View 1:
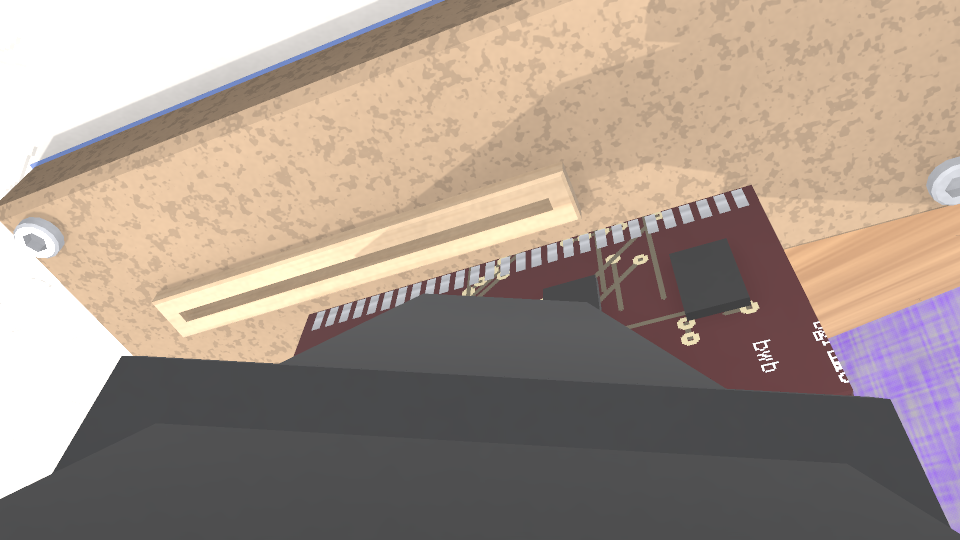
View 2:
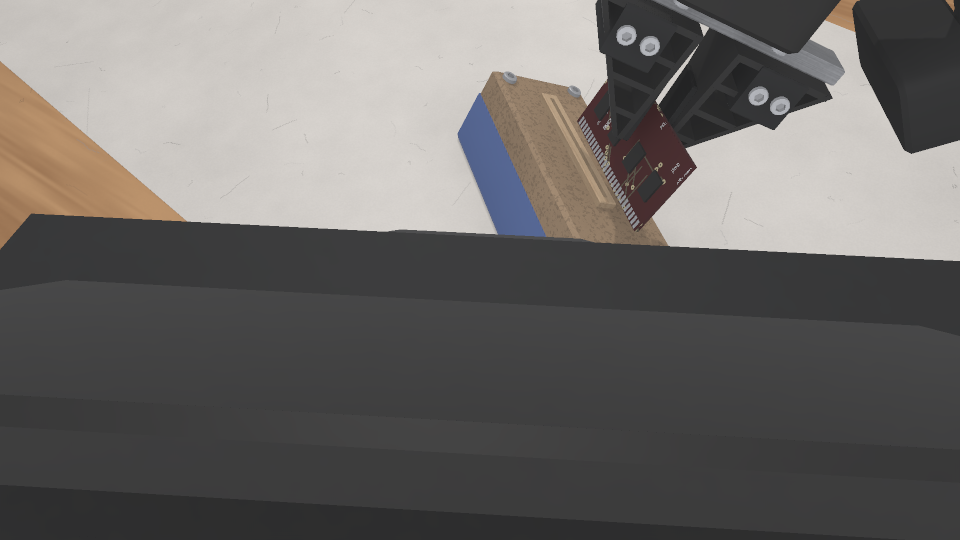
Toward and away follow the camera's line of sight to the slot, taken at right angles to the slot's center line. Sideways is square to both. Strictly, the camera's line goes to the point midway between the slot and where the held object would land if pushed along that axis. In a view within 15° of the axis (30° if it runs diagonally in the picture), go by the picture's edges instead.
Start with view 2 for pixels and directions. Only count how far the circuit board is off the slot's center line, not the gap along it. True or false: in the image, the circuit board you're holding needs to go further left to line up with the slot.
True
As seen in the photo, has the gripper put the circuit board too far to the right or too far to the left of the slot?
It has put it too far to the right.
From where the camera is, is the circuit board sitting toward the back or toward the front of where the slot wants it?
front
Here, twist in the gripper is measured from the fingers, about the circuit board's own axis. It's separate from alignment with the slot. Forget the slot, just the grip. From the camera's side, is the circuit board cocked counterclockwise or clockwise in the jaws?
counterclockwise
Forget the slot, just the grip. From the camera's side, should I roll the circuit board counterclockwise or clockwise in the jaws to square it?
clockwise
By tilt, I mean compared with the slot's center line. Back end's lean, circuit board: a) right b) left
a
